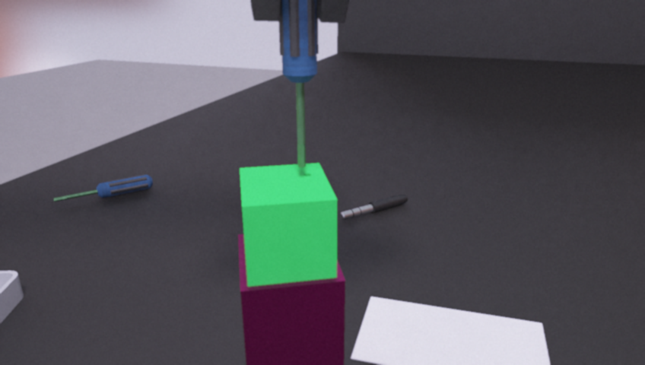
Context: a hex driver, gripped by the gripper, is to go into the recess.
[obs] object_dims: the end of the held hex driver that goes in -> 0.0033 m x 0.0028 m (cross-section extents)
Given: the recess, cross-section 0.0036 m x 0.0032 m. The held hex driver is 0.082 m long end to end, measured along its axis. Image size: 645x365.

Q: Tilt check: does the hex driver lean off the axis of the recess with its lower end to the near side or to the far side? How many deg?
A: near side, 1°
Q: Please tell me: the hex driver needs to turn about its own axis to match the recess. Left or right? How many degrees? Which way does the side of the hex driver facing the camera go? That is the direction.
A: Hard to tell from this view: probably between 39° left and 19° right. I'd look again from closer, or from another side.
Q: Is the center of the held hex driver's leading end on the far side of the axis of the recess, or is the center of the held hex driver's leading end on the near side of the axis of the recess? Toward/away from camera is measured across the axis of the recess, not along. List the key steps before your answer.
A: Lower end at (302, 166), recess at (307, 174)
Gap along the axis ≈ 4.8 mm
Pushed straight in, it lands at (302, 177)
Its miss has a component of 2.8 px to the near side
Scale that way ≈ 0.87 px/mm
Offset = 2.8 / 0.87 = 3.2 mm
Final answer: near side
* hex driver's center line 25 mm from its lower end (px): (300, 106)
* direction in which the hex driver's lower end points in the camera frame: [0.01, 0.93, 0.36]
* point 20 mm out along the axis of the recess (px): (306, 128)
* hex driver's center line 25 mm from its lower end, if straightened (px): (300, 106)
